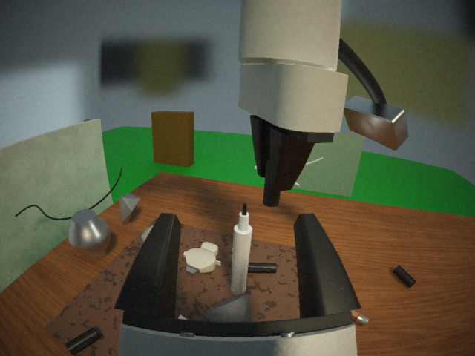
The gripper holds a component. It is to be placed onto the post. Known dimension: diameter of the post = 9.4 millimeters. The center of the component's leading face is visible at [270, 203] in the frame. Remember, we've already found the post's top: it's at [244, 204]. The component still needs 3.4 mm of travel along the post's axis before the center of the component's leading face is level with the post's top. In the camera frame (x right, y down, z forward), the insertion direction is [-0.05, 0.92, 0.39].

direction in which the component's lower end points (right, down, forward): [-0.05, 0.95, 0.31]
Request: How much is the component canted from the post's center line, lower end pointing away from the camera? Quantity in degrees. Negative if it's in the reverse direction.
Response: -5
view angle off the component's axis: 66 degrees
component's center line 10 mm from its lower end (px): [272, 192]
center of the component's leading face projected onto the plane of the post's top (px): [270, 207]
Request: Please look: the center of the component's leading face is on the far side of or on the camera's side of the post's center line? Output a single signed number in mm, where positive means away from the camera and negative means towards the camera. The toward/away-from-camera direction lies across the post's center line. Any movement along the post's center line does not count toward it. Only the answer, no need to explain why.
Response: -0.8
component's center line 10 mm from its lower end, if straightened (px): [272, 192]
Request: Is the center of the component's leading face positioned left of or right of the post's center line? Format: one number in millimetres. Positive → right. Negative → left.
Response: 21.3
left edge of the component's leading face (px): [262, 202]
